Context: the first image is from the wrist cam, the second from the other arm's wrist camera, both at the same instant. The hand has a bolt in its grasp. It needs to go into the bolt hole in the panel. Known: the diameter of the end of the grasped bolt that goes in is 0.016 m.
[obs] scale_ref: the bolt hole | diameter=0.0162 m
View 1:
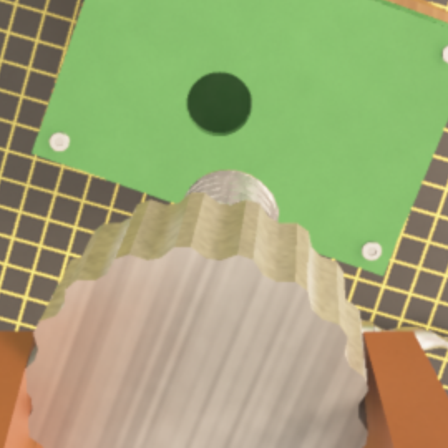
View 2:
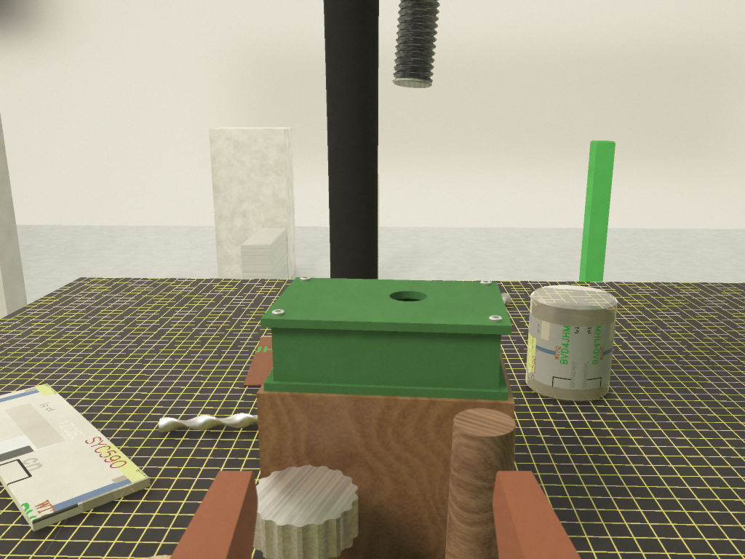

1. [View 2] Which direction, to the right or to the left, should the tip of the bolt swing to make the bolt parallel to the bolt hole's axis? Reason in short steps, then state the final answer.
Tip at [412, 84]
30 mm back along its center line: [419, 3]
If it were straight, that would be at [413, 1]
The difference has a component of 5.9 px to the right
At about 2.64 px/mm, that's 5.9 / 2.64 = 2.2 mm
Its rear end leans asin(2.2 / 30) = 4° that way, so its tip points to the left
Final answer: Right
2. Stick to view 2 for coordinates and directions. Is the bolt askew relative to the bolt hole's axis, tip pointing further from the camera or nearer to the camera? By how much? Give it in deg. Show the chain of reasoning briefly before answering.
If it were straight, the bolt would be seen about 92° from end-on
It's seen about 99° from end-on
Its rear end leans 99 - 92 = 7° further from the camera, so its tip points nearer to the camera
Final answer: 7 degrees nearer
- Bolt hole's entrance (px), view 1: [219, 104]
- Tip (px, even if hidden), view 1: [229, 213]
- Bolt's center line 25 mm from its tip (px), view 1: [214, 289]
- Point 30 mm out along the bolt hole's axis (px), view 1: [222, 134]
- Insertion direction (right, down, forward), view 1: [0.00, -0.16, 0.99]
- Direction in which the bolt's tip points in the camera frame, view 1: [0.11, -0.25, 0.96]
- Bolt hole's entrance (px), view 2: [408, 296]
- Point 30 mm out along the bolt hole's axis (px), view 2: [409, 225]
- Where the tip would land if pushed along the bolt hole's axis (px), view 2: [409, 296]
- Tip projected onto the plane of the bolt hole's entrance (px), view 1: [218, 100]
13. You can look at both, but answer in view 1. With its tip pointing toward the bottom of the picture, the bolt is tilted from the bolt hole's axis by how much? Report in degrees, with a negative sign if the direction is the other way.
-5
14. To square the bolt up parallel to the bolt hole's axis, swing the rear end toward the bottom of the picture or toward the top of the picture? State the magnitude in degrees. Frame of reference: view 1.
5 degrees up
